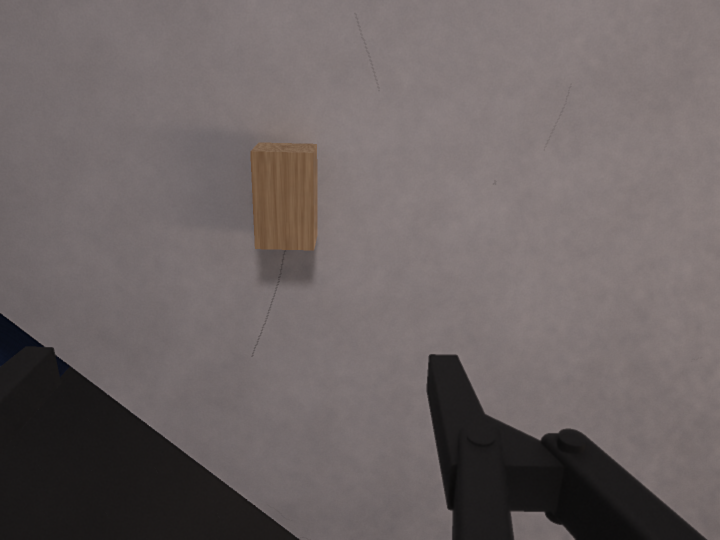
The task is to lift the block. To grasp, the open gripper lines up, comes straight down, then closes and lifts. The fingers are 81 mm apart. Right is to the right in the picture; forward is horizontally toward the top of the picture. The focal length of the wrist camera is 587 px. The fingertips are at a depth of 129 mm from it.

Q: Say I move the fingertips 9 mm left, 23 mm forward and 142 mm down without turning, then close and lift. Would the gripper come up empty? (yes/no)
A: no

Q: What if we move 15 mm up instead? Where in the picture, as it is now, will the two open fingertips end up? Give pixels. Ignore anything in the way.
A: [20, 406] and [435, 413]

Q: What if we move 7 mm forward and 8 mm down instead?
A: [69, 320] and [425, 327]
